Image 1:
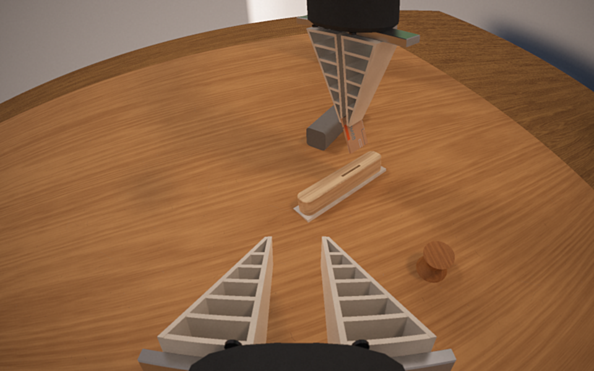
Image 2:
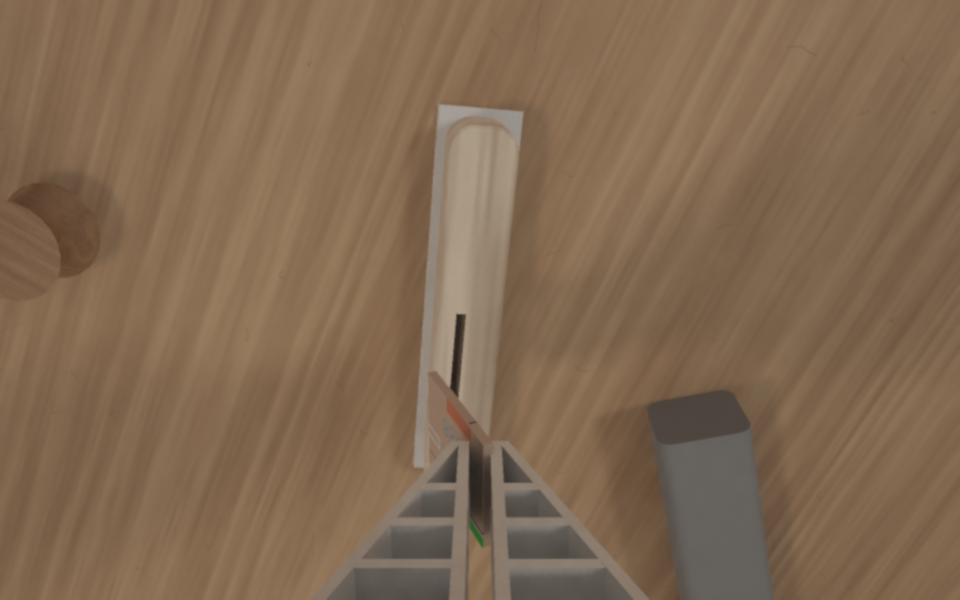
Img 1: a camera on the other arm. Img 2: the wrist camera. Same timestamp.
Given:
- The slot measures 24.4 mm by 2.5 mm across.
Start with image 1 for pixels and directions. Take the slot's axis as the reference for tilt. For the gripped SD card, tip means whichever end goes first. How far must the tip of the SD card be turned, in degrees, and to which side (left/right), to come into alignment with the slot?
12.9 degrees, left
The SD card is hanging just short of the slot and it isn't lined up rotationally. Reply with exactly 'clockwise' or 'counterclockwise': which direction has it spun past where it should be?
counterclockwise
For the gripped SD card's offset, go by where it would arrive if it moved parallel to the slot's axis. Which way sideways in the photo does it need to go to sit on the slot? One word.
left
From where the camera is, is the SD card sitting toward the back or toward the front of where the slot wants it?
front
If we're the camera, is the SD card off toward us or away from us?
toward us
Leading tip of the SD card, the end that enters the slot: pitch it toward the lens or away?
Away
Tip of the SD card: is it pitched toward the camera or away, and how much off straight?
Toward, 13.5°
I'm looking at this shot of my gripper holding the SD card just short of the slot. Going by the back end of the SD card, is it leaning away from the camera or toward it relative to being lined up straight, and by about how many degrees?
Away from the camera, 13.5°
